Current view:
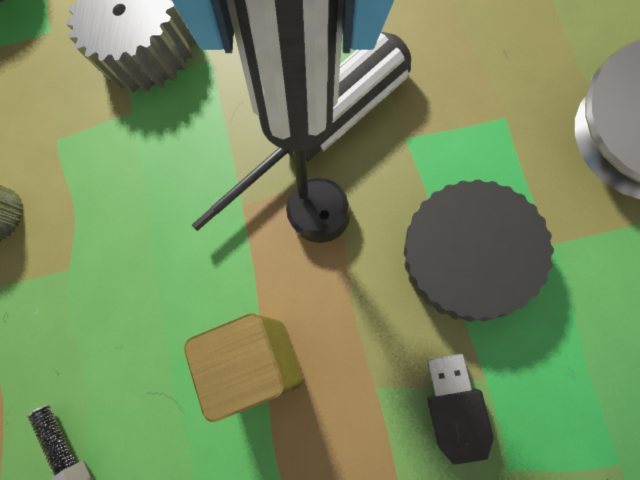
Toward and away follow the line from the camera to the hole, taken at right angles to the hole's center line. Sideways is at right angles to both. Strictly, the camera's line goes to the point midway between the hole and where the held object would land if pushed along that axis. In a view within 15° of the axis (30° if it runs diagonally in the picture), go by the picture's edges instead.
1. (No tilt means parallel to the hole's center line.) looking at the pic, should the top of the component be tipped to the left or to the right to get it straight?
left
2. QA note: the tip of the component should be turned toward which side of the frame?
Right
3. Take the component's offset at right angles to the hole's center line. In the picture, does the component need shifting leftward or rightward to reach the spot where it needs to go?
It needs shifting rightward.
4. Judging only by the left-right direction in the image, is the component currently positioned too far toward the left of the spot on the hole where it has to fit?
Yes
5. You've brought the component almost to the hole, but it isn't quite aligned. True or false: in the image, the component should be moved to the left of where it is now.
False
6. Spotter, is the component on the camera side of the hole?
No
